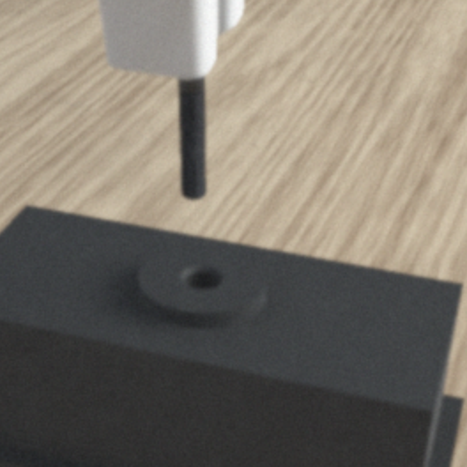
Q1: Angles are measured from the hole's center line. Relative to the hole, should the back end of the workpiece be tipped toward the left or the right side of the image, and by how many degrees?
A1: Toward the right side, 2 degrees
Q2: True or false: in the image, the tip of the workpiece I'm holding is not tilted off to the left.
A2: True
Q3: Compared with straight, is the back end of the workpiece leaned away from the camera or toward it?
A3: Toward the camera
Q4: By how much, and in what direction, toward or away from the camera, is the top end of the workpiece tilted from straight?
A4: 8° toward the camera
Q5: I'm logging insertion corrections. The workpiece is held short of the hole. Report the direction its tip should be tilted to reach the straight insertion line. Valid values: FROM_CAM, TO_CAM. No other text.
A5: TO_CAM
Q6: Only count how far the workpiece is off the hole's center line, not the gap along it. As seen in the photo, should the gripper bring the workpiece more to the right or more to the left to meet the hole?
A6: It should bring it more to the right.
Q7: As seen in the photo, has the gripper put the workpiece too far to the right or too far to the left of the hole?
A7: It has put it too far to the left.
